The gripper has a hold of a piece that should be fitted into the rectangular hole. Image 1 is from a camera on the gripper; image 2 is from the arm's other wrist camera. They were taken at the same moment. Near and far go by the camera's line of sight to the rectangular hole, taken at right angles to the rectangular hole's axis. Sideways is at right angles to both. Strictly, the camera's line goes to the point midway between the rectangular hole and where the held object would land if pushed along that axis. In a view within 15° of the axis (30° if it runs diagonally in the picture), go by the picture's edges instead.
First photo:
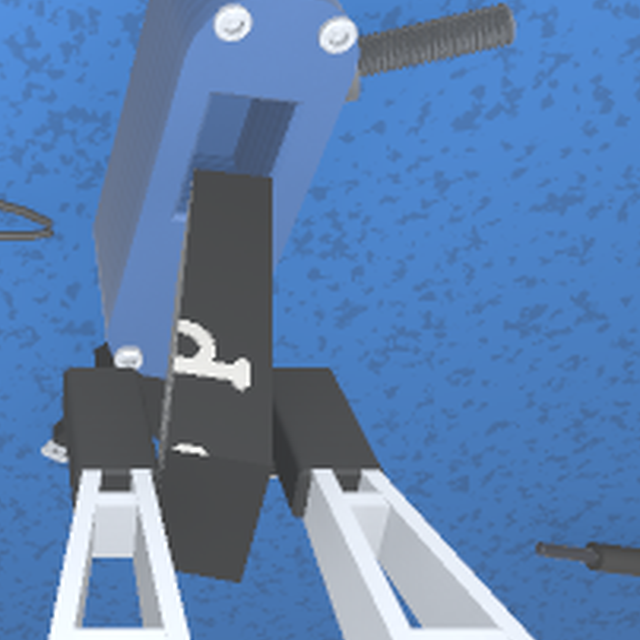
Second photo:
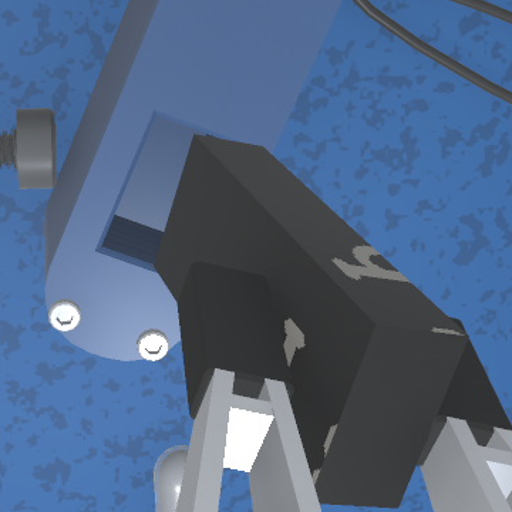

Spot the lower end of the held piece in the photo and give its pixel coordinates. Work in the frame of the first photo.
[222, 230]
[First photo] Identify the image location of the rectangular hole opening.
[235, 163]
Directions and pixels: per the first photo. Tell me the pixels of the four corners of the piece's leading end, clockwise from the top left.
[194, 168], [271, 177], [247, 288], [177, 278]
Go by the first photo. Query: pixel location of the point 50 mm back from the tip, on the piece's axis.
[208, 469]
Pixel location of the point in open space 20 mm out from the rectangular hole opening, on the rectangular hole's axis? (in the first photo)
[259, 239]
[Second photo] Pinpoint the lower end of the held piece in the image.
[207, 206]
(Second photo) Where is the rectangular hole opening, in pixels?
[167, 197]
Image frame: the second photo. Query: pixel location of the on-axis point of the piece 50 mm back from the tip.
[355, 382]
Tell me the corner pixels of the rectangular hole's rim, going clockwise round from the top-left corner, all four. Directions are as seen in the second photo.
[157, 116], [234, 145], [177, 274], [101, 248]
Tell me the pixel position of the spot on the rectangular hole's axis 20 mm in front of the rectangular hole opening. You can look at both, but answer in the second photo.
[182, 241]
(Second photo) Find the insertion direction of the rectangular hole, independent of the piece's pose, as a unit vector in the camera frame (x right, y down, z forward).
[-0.05, -0.29, 0.95]
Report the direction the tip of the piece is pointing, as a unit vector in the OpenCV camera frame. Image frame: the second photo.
[-0.25, -0.36, 0.90]
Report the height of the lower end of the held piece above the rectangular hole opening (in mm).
13.0 mm
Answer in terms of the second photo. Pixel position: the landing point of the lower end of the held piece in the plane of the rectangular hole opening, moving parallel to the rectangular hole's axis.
[196, 180]
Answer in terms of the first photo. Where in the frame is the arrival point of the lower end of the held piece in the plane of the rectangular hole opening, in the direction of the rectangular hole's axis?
[208, 182]
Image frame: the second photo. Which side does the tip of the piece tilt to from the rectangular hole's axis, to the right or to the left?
left
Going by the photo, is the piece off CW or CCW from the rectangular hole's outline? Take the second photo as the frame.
It's off 7° CCW.
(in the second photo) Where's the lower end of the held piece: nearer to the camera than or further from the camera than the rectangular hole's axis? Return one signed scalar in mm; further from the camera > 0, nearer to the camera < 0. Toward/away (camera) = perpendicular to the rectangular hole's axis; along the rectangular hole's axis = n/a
-0.9
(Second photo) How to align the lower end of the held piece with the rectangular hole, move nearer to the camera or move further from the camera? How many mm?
further, 0.9 mm
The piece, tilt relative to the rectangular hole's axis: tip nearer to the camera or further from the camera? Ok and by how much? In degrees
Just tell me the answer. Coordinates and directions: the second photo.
nearer, 9°
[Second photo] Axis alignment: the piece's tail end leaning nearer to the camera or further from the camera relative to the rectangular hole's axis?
further
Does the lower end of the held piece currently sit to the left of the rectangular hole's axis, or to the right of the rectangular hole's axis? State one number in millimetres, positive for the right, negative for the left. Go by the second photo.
5.5
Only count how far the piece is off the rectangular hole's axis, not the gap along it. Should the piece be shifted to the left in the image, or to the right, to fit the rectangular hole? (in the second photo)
It should be shifted to the left.
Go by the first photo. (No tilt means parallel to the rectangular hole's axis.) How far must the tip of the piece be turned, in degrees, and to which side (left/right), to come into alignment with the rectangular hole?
11 degrees, left
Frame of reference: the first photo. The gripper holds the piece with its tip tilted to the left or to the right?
The tip is tilted to the right.
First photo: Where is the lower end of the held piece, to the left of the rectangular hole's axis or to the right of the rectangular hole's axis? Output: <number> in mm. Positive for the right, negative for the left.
-5.1
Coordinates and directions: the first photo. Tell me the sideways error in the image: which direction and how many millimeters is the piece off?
Left, 5.1 mm
